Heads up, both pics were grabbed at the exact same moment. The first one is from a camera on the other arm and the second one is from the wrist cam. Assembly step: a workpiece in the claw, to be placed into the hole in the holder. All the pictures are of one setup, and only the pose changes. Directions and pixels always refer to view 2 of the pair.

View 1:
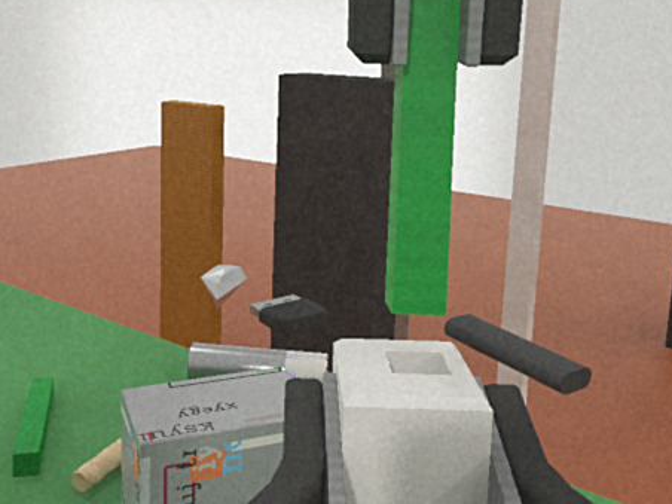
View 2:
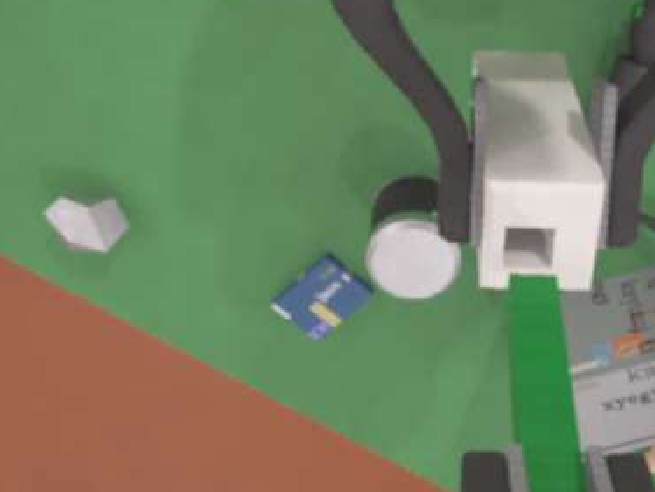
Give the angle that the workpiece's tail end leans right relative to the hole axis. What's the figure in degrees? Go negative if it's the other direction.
-2.0
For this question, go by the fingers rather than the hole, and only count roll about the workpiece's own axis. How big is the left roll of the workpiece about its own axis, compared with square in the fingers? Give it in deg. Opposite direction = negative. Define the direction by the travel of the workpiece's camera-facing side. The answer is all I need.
0.1
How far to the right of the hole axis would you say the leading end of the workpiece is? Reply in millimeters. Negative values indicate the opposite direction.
-0.9

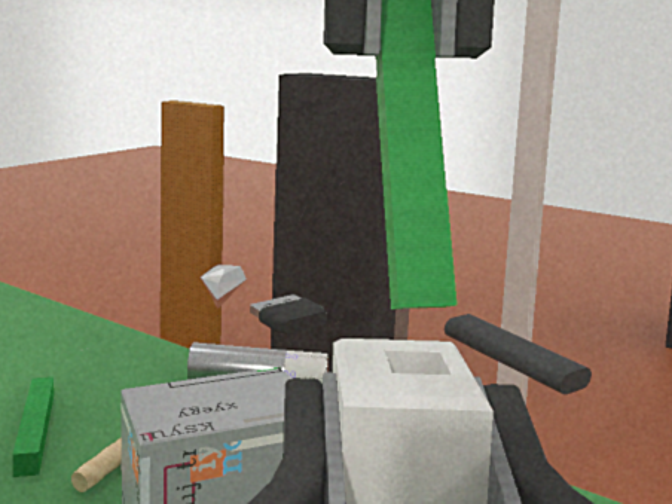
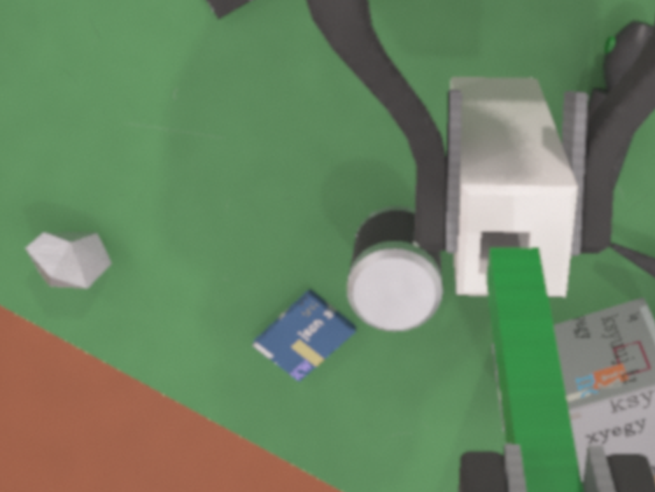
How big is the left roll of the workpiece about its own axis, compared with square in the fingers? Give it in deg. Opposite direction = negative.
-0.6
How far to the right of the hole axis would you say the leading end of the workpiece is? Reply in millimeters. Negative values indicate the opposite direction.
1.2

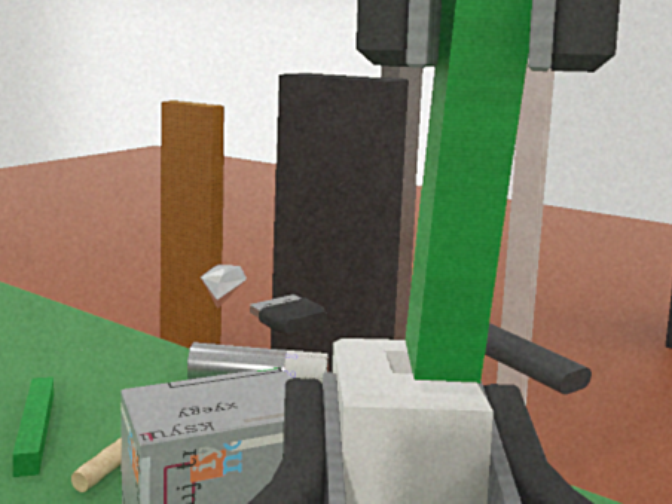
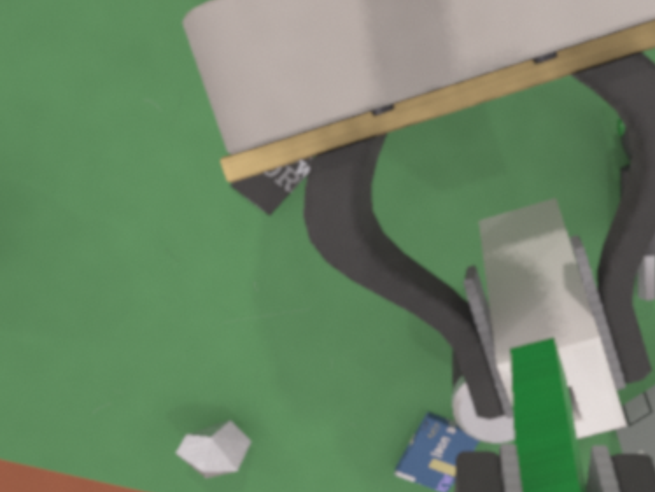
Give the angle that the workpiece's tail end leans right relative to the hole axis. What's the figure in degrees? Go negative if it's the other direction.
-1.9
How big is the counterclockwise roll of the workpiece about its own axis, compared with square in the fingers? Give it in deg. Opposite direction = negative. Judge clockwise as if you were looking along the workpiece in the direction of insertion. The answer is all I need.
18.8
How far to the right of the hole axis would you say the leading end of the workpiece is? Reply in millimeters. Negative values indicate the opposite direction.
-1.7

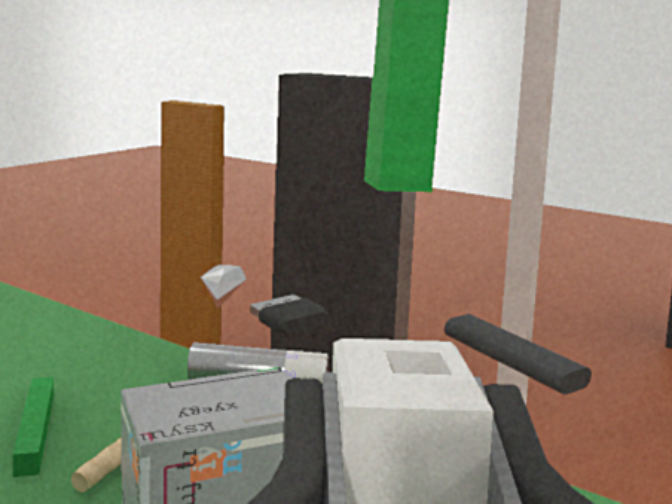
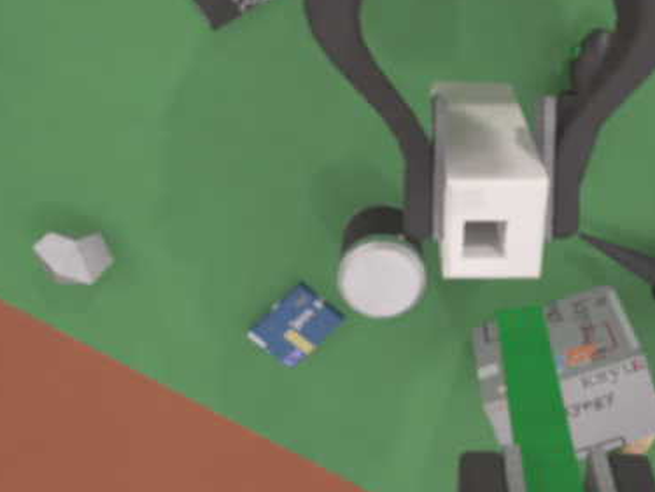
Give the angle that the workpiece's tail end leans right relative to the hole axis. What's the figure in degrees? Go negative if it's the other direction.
-2.1
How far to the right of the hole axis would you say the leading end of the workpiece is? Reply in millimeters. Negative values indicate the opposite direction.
3.5

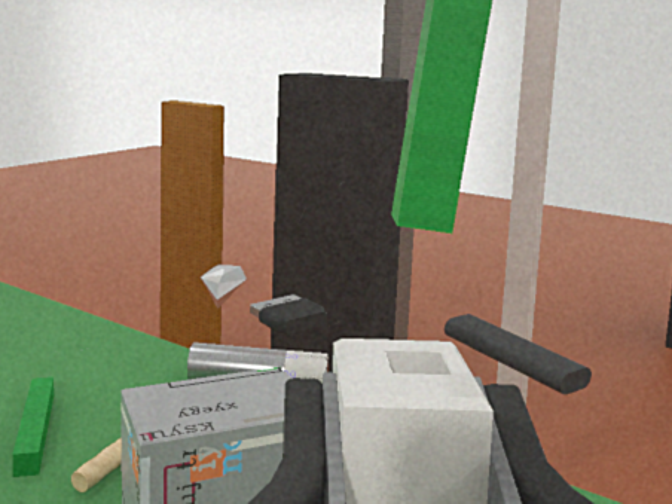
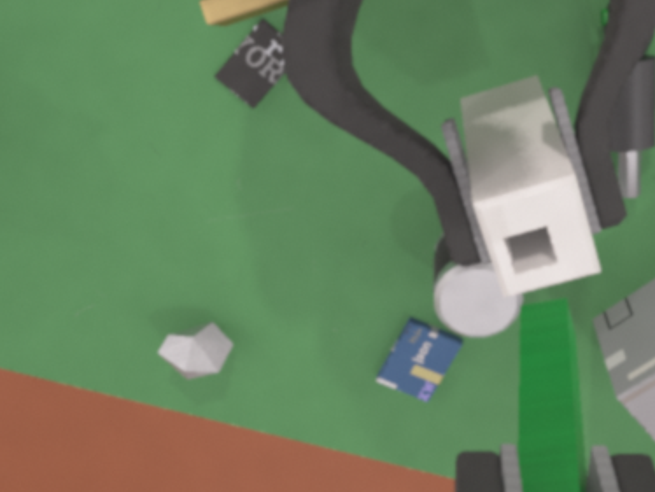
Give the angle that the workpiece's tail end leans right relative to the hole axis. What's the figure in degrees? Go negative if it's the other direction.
-6.4
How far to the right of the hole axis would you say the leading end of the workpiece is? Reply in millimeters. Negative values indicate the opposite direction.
0.3

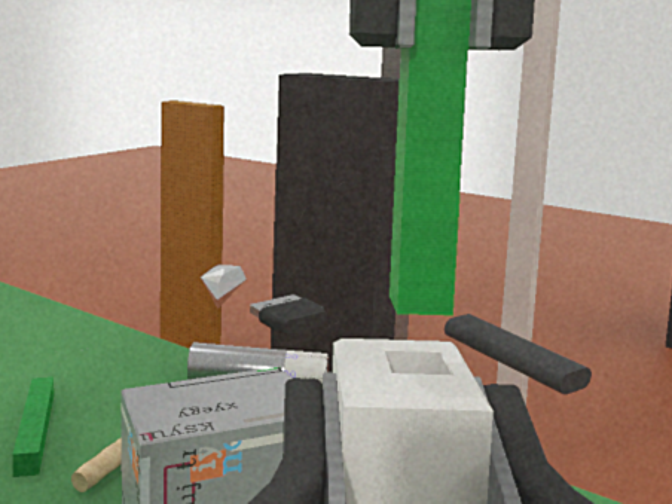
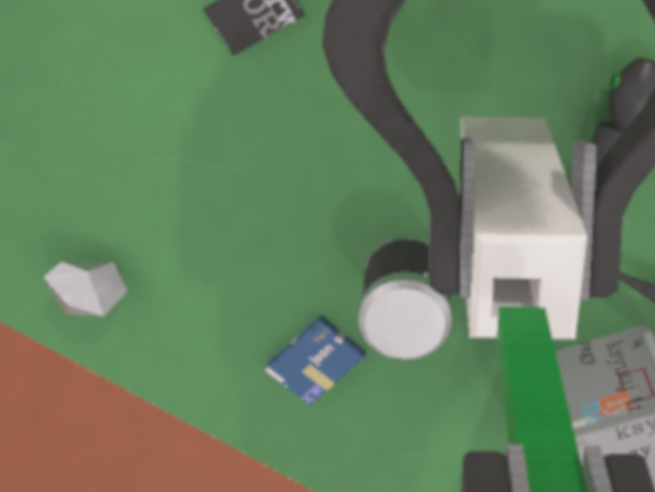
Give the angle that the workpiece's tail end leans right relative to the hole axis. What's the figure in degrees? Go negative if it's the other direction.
0.0
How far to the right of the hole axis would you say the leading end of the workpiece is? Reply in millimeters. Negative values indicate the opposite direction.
0.0
